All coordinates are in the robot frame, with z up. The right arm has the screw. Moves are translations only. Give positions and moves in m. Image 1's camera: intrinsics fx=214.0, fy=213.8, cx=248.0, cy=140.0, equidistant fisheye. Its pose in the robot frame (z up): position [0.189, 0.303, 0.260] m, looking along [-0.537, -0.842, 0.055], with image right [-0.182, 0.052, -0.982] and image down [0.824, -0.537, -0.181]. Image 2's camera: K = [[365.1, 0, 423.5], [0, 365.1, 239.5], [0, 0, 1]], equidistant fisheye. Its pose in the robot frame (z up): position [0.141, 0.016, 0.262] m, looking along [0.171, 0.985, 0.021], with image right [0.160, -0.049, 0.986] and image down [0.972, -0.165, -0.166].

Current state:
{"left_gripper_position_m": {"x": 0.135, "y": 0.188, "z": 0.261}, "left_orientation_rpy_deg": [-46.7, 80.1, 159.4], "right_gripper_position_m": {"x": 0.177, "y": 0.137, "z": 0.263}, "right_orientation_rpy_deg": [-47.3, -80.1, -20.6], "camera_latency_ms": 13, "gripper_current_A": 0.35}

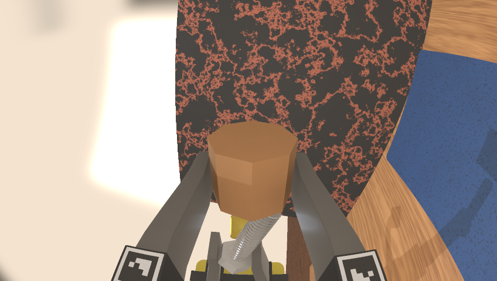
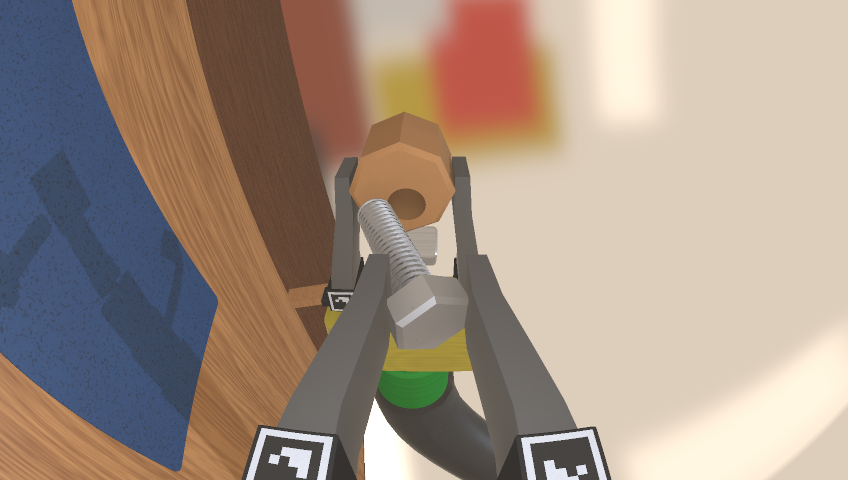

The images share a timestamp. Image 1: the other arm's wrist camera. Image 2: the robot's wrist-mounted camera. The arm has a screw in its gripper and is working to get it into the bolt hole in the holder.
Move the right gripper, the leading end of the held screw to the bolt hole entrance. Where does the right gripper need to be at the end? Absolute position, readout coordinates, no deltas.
{"x": 0.176, "y": 0.141, "z": 0.278}
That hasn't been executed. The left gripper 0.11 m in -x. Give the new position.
{"x": 0.025, "y": 0.188, "z": 0.261}
